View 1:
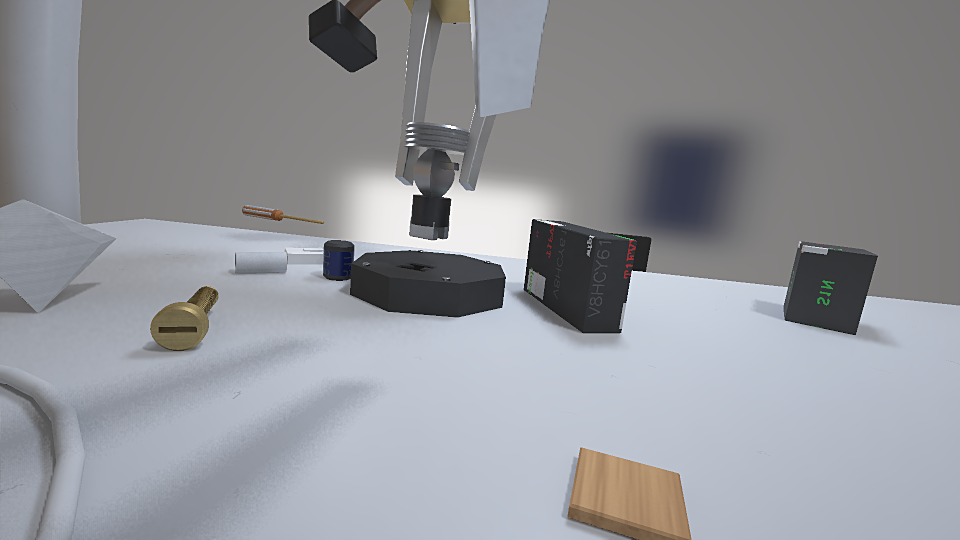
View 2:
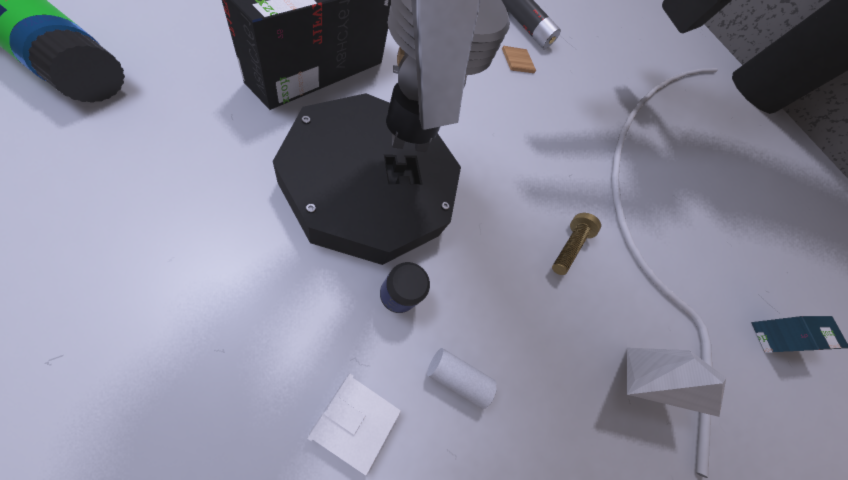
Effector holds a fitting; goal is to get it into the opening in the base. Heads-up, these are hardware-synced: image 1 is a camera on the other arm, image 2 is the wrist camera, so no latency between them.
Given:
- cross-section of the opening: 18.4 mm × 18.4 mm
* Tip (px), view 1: (428, 237)
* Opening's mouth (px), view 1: (416, 266)
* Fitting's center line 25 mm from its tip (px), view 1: (432, 198)
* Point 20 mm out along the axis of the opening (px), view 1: (419, 236)
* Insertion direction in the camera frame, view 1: [-0.10, 0.98, 0.20]
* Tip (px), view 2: (408, 137)
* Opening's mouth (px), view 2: (403, 169)
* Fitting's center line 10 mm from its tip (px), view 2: (413, 123)
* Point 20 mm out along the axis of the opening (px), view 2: (412, 147)
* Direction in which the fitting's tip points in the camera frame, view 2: [-0.28, 0.40, 0.87]
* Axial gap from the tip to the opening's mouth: 19.9 mm
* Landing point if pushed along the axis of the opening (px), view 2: (399, 160)
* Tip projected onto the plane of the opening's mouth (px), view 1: (426, 268)

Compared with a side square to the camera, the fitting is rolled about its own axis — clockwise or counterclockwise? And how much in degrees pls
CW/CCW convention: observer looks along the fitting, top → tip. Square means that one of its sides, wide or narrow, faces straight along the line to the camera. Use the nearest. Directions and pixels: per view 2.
17 degrees counterclockwise

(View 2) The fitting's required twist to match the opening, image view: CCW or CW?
CCW

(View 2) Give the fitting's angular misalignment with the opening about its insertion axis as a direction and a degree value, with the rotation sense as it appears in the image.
clockwise 7 deg

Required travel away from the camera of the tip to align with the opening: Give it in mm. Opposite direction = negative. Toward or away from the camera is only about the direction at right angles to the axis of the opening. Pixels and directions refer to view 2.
-5.4

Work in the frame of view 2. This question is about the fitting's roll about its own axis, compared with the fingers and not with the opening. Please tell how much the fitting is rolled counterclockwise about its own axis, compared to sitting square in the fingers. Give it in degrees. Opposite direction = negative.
-10
